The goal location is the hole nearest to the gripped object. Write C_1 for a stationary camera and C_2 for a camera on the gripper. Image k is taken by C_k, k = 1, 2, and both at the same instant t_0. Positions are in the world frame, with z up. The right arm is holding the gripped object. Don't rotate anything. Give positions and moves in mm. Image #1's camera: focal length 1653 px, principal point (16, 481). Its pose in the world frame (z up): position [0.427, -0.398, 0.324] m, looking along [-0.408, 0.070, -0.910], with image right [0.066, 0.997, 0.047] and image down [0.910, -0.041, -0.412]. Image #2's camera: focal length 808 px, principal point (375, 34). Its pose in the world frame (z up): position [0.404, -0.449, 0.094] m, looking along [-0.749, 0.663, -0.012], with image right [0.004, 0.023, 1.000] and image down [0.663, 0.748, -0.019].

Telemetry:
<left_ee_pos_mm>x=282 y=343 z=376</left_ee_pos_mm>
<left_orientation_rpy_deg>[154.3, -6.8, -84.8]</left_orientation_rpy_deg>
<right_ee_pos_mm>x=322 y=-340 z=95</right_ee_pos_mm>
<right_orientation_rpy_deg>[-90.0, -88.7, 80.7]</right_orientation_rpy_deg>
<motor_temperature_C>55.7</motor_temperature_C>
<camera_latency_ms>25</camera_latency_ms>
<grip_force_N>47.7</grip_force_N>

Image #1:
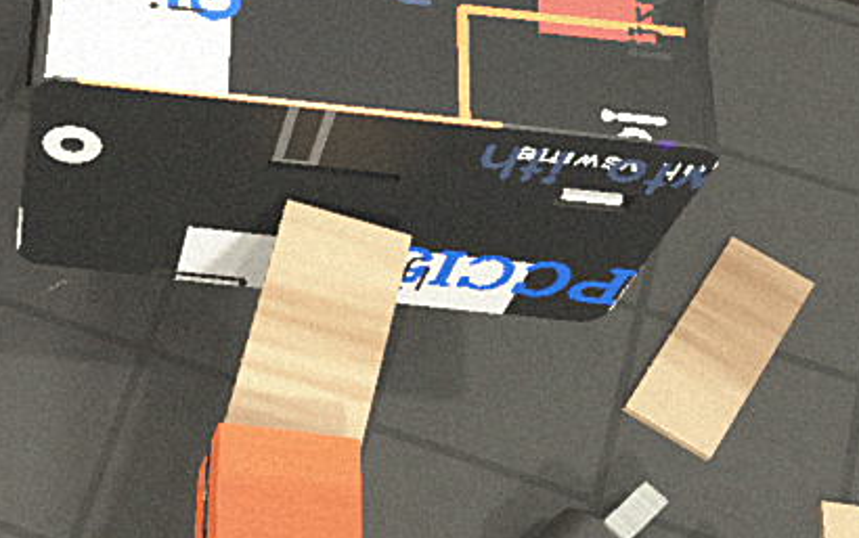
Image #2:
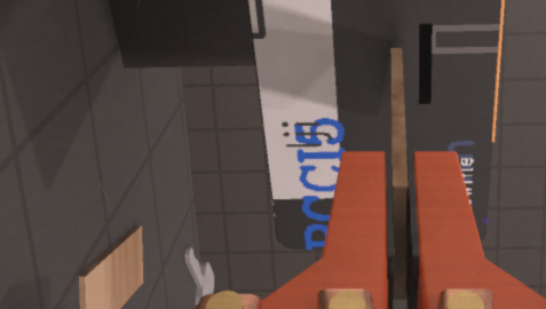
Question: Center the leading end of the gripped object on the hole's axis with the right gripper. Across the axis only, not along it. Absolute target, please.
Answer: x=321 y=-344 z=102
